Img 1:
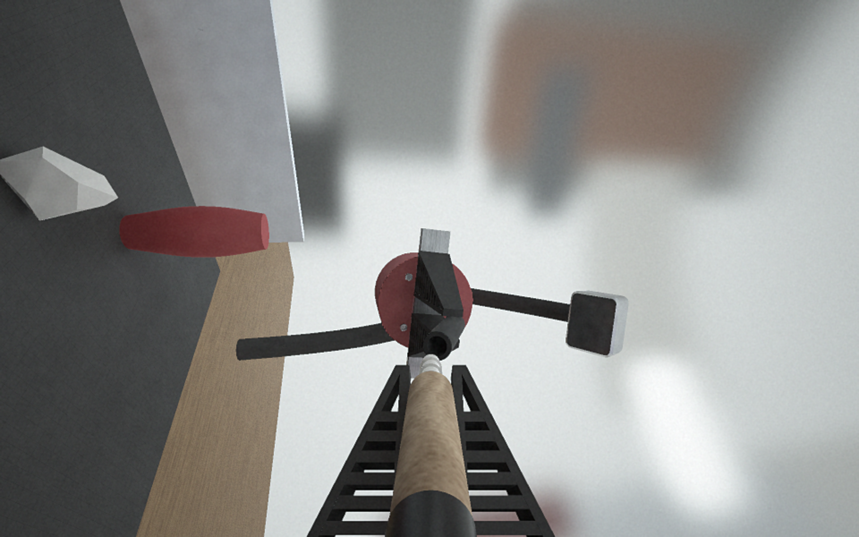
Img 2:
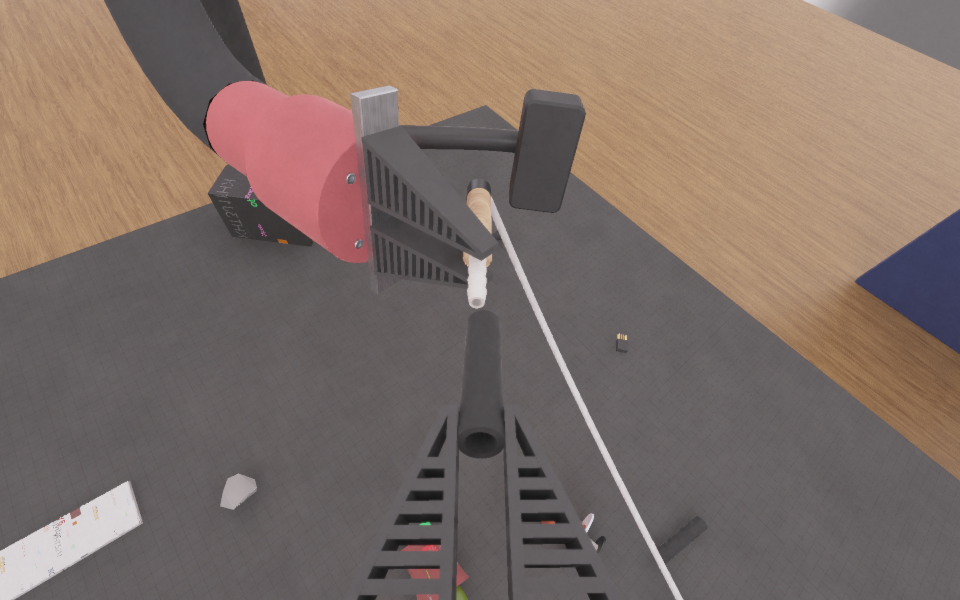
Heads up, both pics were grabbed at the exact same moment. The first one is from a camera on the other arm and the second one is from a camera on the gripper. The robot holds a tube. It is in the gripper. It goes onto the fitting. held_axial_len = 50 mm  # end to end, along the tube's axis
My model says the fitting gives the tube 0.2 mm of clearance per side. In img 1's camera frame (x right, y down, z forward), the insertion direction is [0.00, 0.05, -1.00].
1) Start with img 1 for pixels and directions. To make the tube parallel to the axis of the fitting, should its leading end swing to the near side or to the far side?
far side
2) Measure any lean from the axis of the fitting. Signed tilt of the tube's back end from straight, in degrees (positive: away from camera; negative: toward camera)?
+2°
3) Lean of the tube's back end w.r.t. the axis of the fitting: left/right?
right
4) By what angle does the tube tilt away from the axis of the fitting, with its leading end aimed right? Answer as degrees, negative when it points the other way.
-11
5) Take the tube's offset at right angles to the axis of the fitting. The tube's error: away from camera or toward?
Toward the camera.
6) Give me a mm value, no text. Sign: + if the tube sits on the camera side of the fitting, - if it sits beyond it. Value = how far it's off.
2.3
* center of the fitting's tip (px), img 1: (430, 362)
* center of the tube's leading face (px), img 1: (437, 346)
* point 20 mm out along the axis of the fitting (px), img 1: (430, 347)
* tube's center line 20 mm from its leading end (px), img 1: (445, 336)
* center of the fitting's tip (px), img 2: (476, 302)
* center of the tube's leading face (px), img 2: (483, 323)
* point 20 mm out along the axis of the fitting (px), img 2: (475, 343)
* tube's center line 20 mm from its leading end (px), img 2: (482, 361)
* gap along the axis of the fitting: 12.8 mm
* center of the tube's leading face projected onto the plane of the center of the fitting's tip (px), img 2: (483, 298)
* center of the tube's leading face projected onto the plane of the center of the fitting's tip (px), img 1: (437, 355)
